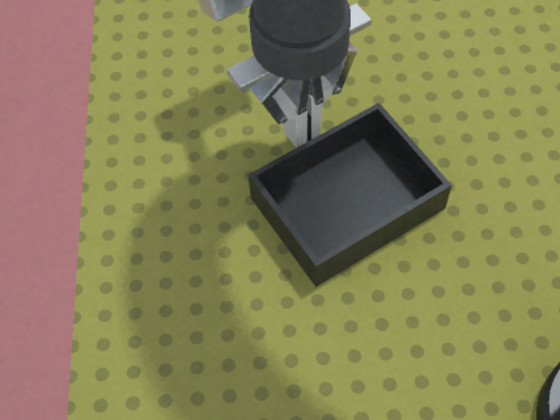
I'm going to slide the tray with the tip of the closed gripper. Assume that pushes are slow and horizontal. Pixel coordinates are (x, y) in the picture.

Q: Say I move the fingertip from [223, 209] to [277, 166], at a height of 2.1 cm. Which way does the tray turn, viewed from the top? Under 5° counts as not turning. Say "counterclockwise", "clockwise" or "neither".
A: clockwise
